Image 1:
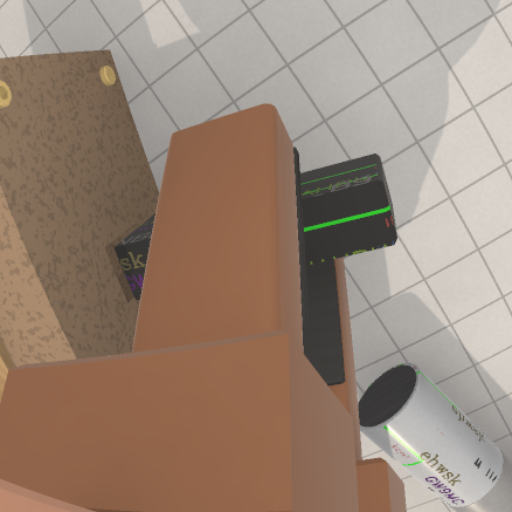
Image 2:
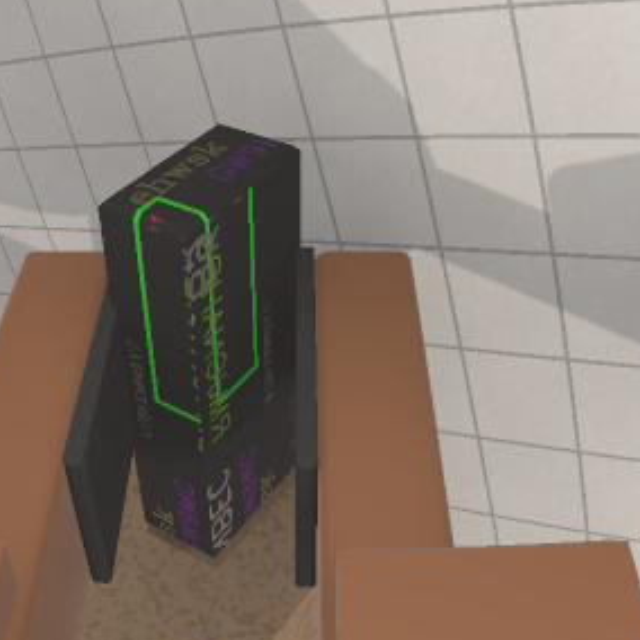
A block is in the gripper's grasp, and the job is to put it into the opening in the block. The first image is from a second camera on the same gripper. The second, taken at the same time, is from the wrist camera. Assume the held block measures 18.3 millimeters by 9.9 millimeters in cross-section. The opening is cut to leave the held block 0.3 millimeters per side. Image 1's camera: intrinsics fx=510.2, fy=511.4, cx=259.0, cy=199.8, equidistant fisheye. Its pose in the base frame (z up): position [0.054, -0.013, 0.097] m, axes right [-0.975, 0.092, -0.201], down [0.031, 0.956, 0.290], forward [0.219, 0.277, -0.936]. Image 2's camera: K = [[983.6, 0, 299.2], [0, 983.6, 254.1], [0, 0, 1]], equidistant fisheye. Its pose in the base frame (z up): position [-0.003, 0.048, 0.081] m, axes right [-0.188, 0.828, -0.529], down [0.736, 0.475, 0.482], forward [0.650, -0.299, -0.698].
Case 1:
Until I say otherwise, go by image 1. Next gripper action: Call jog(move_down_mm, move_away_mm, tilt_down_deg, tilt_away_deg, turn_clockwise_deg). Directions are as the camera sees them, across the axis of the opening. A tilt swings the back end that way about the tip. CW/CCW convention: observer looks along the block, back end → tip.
jog(-0.1, 0.3, 0, 0, 0)

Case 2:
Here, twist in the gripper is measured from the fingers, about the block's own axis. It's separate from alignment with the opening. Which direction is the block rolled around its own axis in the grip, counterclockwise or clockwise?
clockwise

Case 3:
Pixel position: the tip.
[144, 253]

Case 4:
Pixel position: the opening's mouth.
[139, 254]

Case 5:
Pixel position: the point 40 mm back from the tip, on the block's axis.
[361, 200]

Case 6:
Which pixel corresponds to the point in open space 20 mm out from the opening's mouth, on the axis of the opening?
[239, 230]

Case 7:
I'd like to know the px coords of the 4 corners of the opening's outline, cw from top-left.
[104, 247], [149, 211], [167, 260], [128, 303]

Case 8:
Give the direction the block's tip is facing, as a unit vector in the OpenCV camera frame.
[-0.93, 0.24, 0.28]

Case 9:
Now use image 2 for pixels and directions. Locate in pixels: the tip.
[225, 493]

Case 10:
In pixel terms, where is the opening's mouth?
[226, 498]

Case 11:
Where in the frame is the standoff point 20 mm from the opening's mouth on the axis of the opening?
[217, 376]

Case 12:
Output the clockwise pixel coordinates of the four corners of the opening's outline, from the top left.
[235, 436], [305, 467], [217, 569], [144, 530]

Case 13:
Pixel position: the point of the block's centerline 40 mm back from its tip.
[205, 210]

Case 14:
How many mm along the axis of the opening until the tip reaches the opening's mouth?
1.2 mm

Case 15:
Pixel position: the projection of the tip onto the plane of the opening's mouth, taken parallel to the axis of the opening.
[225, 500]

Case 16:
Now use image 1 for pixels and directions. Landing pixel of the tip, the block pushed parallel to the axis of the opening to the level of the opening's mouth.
[138, 255]
